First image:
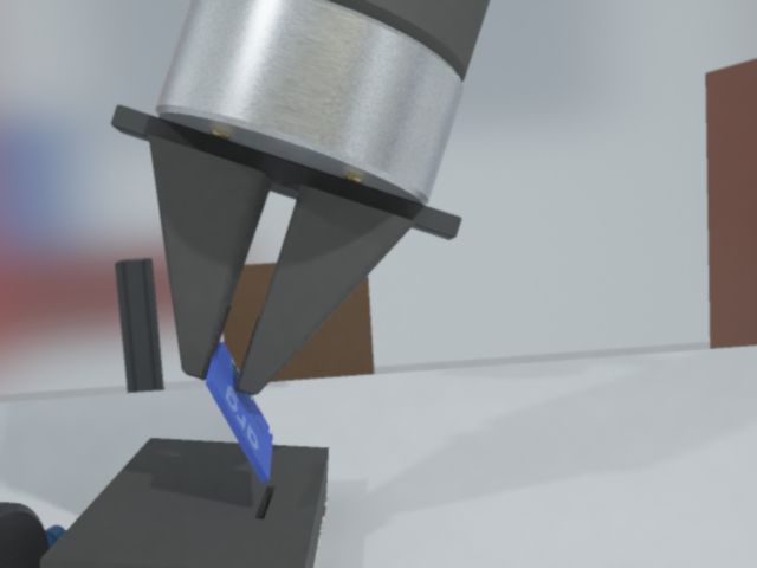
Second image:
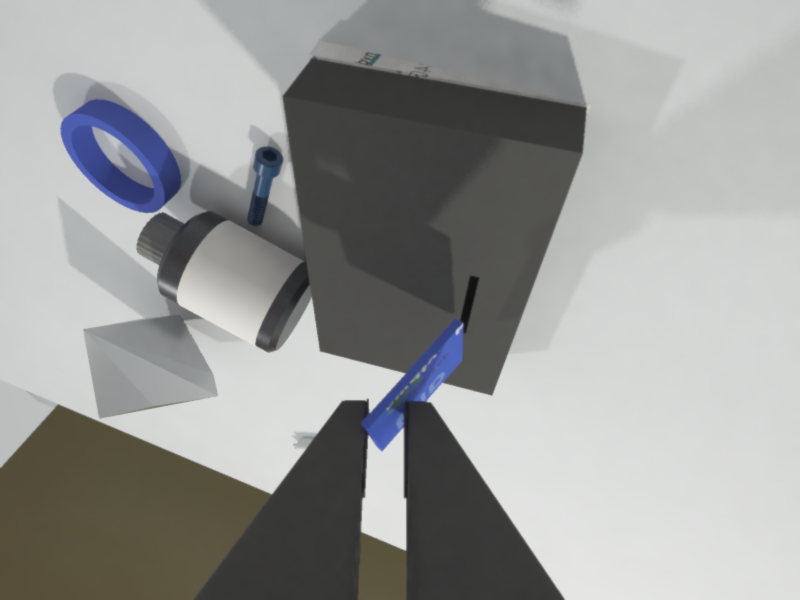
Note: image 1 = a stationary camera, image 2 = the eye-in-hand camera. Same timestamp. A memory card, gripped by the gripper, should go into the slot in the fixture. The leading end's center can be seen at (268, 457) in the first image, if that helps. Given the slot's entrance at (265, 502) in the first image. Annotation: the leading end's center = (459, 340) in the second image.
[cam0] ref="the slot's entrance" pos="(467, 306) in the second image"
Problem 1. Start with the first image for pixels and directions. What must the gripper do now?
Swing the memory card's rear end 28 degrees to the right and 12 degrees away from the viewer, pivoting on its leading end. Shift the memory card 1 mm toward the viewer. Then guide it straight in.
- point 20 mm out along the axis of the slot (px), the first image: (268, 430)
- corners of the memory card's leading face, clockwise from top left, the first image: (267, 436), (273, 434), (269, 480), (261, 483)
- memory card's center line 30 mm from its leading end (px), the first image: (217, 366)
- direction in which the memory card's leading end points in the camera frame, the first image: [0.40, 0.85, 0.34]
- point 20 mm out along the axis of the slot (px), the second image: (452, 369)
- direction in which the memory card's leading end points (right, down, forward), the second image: [0.67, -0.69, 0.28]
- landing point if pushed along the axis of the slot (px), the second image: (468, 303)
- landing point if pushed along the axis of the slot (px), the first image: (266, 500)
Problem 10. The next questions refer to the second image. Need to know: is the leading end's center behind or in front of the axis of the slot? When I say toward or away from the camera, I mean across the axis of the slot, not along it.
in front
